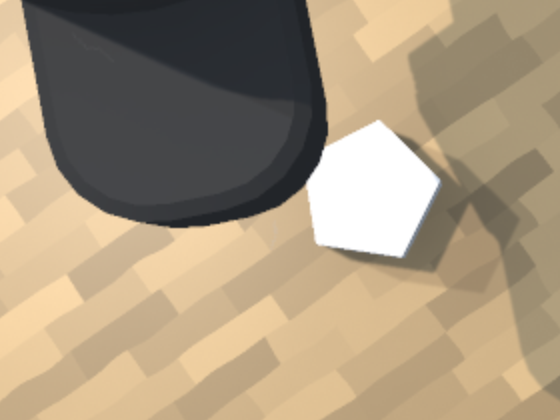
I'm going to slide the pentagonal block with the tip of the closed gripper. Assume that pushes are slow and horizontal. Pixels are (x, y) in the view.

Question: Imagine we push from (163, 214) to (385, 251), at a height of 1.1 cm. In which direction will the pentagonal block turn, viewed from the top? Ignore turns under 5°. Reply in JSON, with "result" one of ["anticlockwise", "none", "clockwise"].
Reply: {"result": "anticlockwise"}
